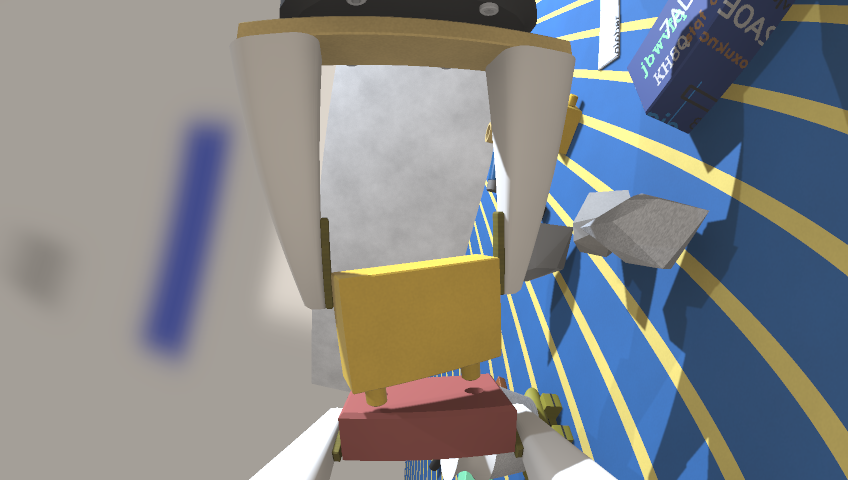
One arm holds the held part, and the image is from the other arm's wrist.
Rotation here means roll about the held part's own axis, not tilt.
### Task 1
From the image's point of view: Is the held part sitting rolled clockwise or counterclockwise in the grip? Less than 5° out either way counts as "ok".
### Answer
counterclockwise
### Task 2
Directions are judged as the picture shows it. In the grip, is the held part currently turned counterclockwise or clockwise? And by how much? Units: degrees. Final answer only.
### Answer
12.4° counterclockwise
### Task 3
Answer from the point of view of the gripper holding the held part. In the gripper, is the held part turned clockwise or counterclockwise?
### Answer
counterclockwise
